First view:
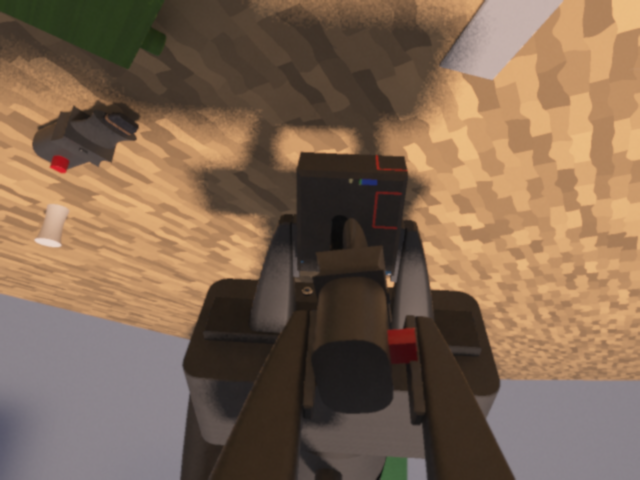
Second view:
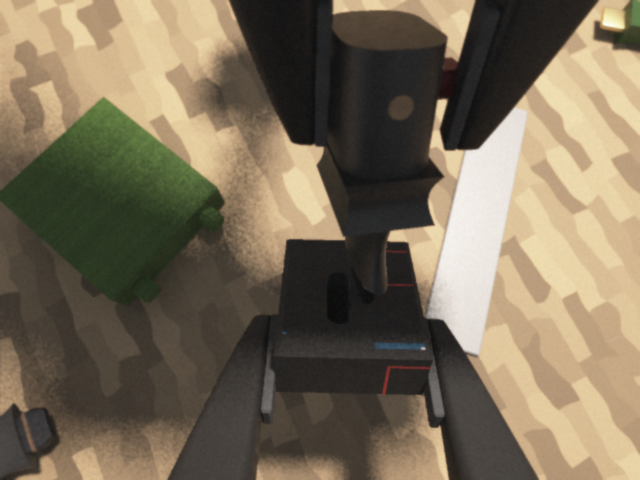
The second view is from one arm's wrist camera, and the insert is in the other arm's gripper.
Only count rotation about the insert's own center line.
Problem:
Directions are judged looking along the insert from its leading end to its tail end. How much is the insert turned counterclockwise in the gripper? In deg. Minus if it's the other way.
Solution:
-12
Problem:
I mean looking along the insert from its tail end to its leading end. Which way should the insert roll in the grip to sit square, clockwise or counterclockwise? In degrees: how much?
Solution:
clockwise, 12°
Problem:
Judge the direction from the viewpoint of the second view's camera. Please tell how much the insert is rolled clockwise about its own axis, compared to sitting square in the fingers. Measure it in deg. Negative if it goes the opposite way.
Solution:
-12
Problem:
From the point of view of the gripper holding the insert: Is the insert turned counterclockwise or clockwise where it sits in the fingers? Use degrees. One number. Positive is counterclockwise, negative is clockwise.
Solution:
12
